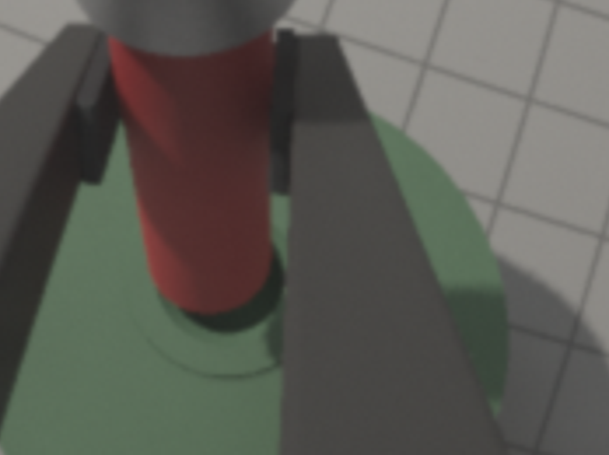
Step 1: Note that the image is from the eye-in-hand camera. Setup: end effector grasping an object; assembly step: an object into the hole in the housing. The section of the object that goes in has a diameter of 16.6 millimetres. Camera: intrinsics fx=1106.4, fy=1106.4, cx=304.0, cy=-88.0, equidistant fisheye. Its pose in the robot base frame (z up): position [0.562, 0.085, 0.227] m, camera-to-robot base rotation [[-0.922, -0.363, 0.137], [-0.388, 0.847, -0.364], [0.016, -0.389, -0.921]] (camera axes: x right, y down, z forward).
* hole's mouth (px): [226, 275]
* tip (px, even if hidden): [209, 263]
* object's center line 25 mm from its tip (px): [201, 168]
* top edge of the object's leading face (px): [211, 221]
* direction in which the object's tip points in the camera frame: [-0.03, 0.70, 0.71]
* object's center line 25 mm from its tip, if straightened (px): [194, 245]
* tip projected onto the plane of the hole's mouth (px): [218, 274]

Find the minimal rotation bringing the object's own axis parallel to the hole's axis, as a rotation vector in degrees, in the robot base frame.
[-21, -7, 0]

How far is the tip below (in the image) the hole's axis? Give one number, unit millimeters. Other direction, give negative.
-0.1

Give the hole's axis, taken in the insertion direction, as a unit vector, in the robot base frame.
[0.00, 0.00, -1.00]

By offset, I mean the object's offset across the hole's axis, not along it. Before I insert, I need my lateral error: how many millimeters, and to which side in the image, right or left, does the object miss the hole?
1.1 mm, left

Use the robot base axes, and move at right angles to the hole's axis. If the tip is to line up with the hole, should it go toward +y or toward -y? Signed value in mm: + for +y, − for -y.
-0.3

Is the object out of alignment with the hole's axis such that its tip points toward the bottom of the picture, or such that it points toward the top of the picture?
down

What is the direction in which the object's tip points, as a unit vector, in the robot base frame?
[-0.13, 0.35, -0.93]
